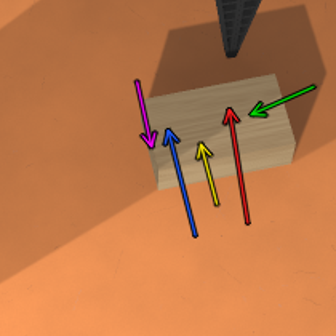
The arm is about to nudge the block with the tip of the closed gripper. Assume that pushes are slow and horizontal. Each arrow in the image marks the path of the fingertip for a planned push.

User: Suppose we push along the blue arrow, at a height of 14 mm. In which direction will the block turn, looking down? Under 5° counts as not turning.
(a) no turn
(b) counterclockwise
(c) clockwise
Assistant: c
